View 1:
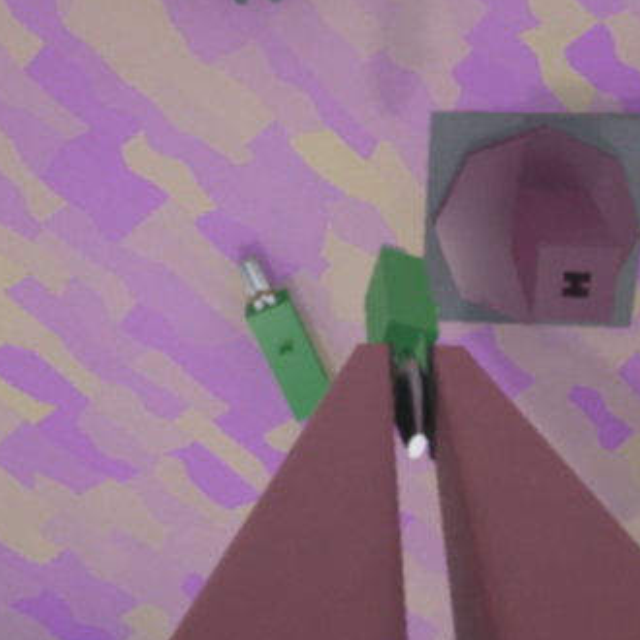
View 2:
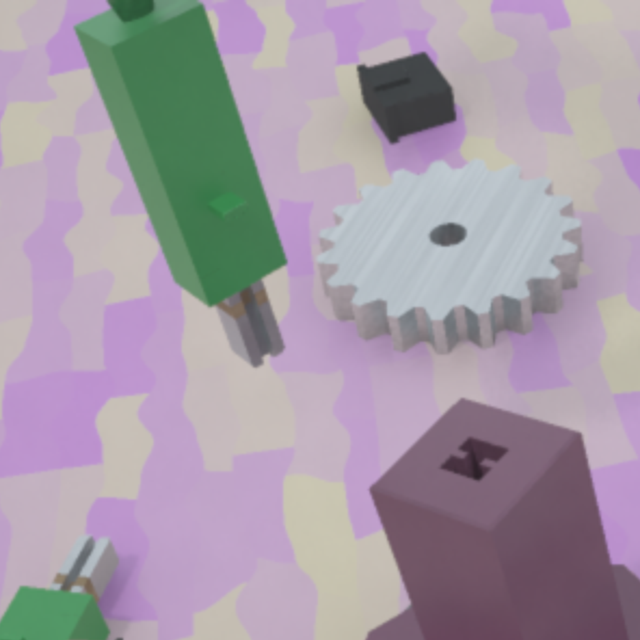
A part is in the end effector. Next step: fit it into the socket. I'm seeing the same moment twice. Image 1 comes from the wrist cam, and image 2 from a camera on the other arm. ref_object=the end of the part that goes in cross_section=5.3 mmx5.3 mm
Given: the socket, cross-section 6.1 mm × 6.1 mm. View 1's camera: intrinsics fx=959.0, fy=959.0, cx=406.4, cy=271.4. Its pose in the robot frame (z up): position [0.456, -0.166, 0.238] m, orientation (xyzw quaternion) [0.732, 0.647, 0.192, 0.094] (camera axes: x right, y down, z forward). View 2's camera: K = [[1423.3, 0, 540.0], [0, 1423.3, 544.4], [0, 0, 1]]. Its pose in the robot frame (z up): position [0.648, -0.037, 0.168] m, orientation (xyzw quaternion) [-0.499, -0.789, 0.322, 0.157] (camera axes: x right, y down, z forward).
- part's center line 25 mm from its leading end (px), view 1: [396, 301]
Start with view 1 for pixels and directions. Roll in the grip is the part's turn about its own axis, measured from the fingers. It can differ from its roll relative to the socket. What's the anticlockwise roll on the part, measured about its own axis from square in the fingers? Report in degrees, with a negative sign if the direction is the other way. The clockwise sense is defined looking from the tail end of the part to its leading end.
-14
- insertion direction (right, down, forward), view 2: [0.19, 0.72, 0.67]
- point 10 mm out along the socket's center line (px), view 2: [454, 391]
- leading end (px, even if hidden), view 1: [390, 254]
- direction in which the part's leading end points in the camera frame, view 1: [-0.07, -0.38, 0.92]
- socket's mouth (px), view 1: [576, 285]
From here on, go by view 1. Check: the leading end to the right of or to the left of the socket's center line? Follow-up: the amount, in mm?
left, 38.5 mm
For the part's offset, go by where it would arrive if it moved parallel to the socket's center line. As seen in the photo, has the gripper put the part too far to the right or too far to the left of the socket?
It has put it too far to the left.
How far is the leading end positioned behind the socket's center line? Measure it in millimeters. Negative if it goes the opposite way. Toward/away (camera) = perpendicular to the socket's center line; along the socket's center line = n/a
-16.9
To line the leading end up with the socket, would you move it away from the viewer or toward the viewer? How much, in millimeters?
away, 16.9 mm
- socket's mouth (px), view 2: [474, 458]
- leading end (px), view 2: [260, 354]
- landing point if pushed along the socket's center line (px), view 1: [390, 254]
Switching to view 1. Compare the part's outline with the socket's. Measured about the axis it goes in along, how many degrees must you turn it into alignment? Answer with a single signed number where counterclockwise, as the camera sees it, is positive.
+14 degrees
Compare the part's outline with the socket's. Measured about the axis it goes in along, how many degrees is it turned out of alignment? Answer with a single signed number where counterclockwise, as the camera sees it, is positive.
-14 degrees
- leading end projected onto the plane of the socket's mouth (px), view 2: [261, 356]
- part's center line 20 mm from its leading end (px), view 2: [215, 228]
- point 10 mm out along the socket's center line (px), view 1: [584, 303]
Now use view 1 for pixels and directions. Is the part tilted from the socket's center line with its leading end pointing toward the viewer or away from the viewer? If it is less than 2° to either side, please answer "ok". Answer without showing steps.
ok
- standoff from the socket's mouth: 0.3 mm
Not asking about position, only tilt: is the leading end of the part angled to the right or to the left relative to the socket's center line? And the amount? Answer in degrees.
left, 3°
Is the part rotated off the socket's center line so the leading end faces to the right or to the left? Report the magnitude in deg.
left, 3°
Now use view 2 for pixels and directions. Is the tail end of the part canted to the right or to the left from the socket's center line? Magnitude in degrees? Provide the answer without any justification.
right, 2°
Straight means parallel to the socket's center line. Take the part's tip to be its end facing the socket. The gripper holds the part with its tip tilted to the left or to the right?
The tip is tilted to the left.
